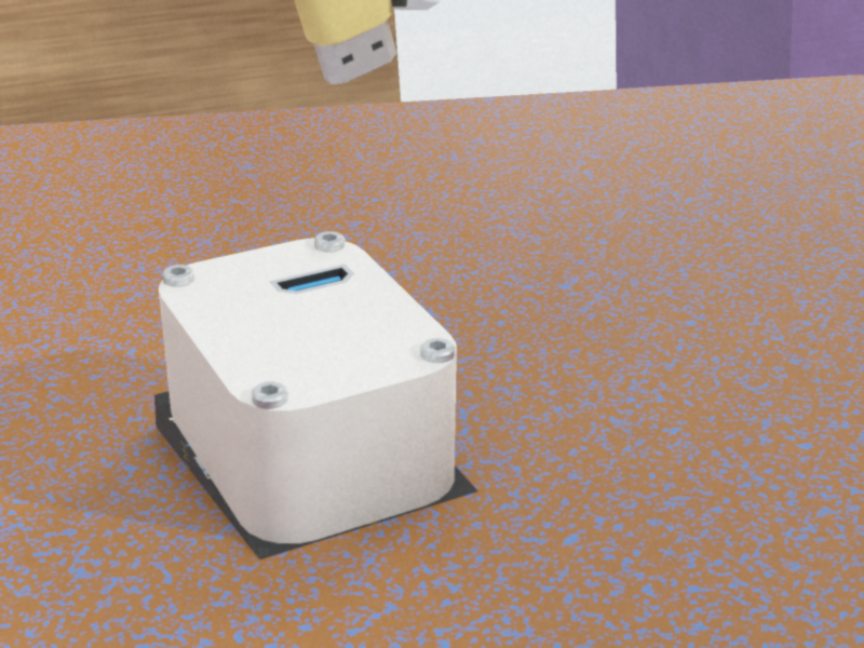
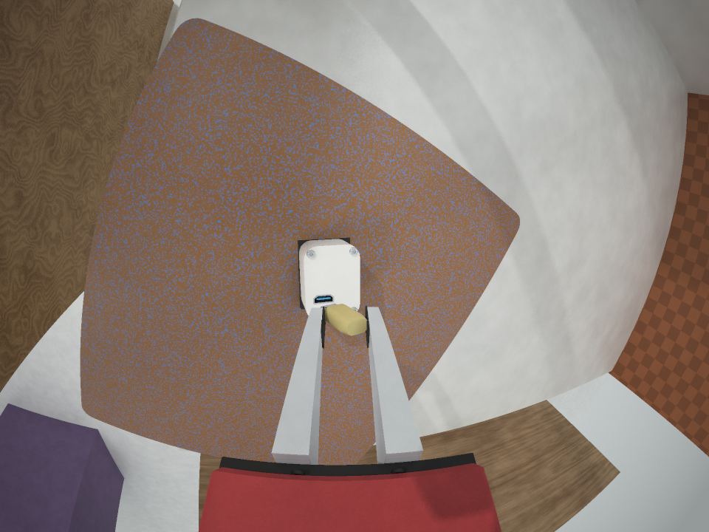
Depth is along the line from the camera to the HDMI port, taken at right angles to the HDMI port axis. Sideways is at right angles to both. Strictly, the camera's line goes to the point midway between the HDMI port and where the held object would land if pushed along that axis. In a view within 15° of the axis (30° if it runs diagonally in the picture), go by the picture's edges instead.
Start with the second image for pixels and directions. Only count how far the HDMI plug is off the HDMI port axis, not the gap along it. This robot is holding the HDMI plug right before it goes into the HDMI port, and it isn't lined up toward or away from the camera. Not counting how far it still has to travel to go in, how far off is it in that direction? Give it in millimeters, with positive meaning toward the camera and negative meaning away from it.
+13 mm
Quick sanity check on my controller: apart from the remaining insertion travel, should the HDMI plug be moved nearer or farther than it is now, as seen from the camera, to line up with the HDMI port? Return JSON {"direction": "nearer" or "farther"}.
{"direction": "farther"}
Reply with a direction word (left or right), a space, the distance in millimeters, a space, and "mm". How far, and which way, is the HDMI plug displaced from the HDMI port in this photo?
left 1 mm
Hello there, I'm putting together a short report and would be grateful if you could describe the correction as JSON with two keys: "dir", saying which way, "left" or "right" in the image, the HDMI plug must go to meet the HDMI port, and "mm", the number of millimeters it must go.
{"dir": "right", "mm": 1}
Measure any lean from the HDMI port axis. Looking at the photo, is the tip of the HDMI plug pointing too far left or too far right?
It's pointing too far left.
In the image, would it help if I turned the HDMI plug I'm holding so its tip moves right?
Yes
